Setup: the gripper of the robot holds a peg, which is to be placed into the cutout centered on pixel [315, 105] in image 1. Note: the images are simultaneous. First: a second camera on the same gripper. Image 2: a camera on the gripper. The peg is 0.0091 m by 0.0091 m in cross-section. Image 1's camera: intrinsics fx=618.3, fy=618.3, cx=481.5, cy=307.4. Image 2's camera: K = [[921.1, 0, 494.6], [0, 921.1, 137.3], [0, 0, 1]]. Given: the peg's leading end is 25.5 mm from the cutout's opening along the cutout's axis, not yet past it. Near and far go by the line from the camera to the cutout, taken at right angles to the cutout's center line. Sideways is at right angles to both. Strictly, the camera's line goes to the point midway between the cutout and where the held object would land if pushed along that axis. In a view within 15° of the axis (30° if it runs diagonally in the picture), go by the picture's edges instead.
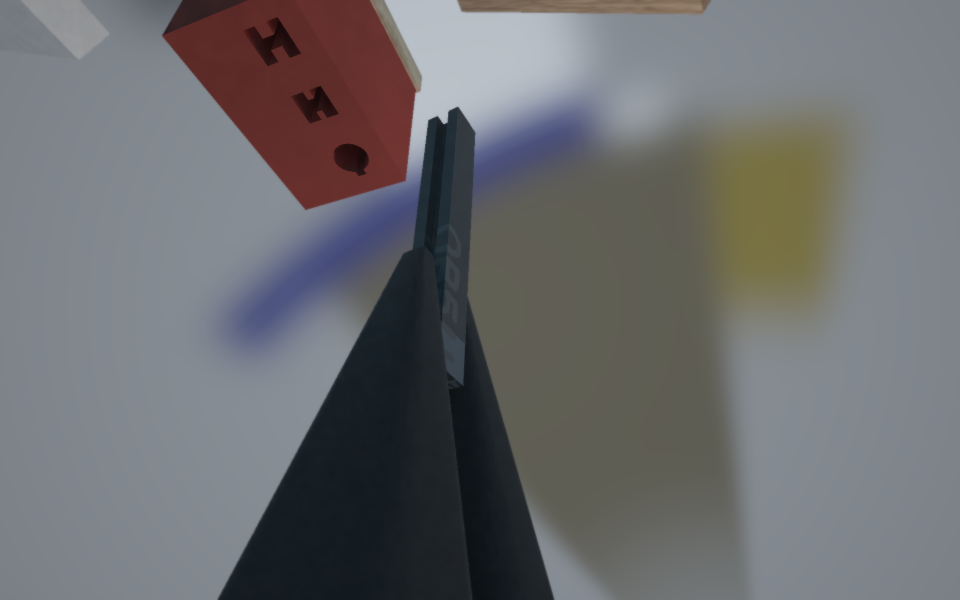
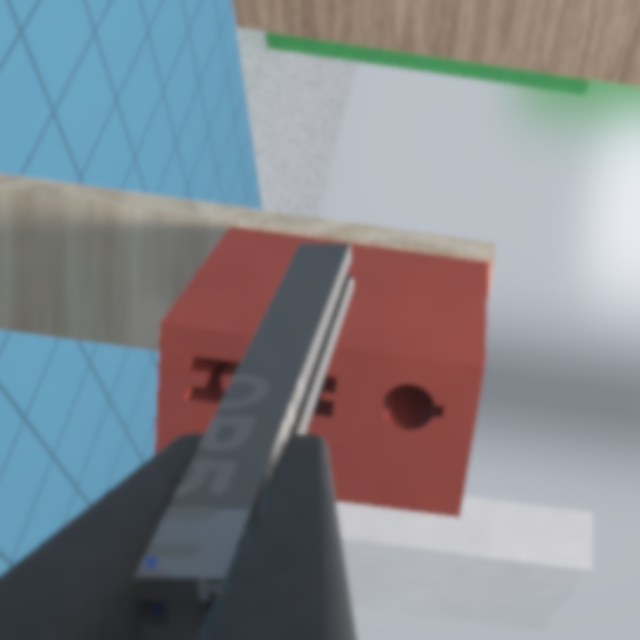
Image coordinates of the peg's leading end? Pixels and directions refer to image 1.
(451, 126)

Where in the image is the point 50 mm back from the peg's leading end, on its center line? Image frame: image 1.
(439, 272)

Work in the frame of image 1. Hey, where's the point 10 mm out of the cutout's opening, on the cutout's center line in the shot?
(309, 125)

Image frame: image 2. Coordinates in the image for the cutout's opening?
(311, 394)

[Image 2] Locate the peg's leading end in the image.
(326, 266)

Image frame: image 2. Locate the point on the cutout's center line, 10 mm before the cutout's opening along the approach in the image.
(301, 421)

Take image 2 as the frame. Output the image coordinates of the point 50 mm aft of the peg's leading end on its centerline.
(253, 444)

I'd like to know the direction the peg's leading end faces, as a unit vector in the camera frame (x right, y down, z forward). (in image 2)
[0.01, -0.32, 0.95]

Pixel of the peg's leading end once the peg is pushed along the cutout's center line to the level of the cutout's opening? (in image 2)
(349, 212)

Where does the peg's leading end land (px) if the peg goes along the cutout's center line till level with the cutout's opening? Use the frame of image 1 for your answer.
(454, 70)

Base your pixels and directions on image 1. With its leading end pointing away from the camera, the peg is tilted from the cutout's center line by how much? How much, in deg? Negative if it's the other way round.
-1

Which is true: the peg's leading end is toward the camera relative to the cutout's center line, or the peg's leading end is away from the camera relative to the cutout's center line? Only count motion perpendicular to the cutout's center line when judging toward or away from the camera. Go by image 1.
Toward

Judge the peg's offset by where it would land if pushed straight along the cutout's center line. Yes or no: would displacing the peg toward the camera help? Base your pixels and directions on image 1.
No

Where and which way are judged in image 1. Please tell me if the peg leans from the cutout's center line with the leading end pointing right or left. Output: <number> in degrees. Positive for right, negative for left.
1

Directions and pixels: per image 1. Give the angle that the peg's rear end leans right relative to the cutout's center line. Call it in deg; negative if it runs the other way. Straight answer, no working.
-1

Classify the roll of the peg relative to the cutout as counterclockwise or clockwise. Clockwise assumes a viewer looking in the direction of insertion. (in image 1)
Counterclockwise

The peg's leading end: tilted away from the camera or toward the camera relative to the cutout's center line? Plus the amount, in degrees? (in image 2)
Toward, 1°
